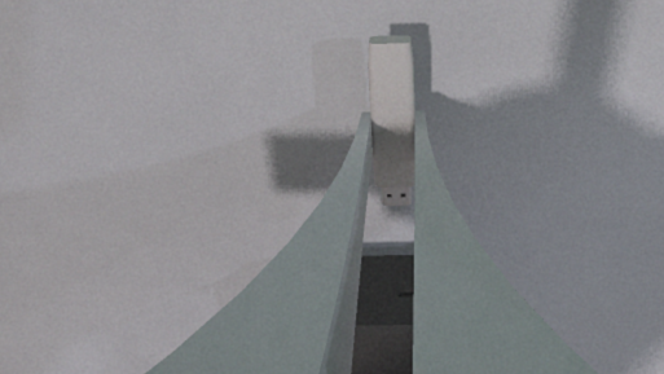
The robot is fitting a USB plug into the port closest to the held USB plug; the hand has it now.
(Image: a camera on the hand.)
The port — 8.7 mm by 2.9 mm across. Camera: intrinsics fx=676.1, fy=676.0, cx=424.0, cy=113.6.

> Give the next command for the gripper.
Swing the USB plug's rear end 2 degrees left, pivoting on its tip. Roll it 4 degrees clockwise, as seen from its rear end. Move the USB plug 2.2 mm right and 5.8 mm toward the camera. Then slide it straight in.
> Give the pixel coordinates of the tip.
[396, 203]
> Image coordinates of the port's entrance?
[412, 293]
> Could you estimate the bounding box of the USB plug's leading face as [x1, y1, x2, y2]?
[381, 200, 411, 206]
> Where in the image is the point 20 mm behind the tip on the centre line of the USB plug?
[394, 137]
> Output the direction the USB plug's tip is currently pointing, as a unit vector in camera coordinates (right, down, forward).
[0.02, 0.91, 0.42]
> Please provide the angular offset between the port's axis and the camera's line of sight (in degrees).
51
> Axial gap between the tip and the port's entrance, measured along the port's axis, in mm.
26.1 mm
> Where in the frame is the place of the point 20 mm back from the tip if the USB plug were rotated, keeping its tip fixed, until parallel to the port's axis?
[390, 137]
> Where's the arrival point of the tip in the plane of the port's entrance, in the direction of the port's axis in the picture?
[403, 281]
